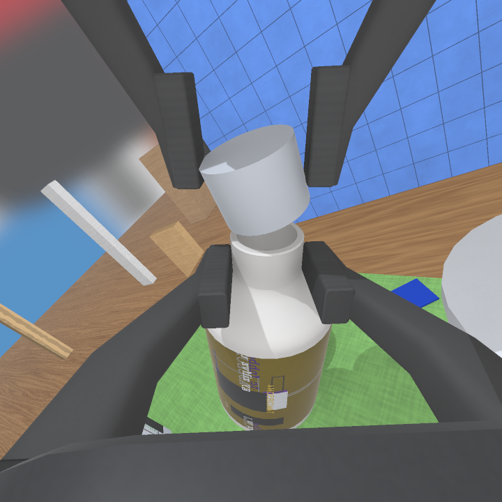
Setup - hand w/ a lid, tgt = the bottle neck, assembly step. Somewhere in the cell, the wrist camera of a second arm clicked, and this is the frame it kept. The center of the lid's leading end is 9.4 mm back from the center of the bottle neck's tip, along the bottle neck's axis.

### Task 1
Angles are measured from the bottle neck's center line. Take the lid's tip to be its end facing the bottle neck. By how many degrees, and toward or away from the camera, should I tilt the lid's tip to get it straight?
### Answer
6 degrees, toward the camera.

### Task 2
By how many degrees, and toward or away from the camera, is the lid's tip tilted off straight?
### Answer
6 degrees, away from the camera.

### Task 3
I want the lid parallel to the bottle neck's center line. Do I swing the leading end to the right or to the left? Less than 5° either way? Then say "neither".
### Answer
left

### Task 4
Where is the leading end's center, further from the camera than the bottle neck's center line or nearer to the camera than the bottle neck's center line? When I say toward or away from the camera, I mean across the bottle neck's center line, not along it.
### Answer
further

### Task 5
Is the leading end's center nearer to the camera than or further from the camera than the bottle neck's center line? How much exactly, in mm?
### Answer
2.6 mm further

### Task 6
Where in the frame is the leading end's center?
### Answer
[267, 208]

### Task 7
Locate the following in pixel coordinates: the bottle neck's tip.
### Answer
[266, 233]

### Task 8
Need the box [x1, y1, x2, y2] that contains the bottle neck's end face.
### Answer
[231, 216, 302, 253]

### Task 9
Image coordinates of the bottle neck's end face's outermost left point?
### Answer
[231, 233]

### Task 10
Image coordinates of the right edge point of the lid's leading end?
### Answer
[309, 195]

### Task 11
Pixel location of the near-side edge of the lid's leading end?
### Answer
[268, 233]

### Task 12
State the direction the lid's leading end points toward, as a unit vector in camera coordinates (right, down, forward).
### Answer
[0.34, 0.72, 0.60]

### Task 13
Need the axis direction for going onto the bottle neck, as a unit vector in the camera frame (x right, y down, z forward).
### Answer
[0.04, 0.82, 0.57]

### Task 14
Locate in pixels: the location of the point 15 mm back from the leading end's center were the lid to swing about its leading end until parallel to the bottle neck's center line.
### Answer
[266, 168]
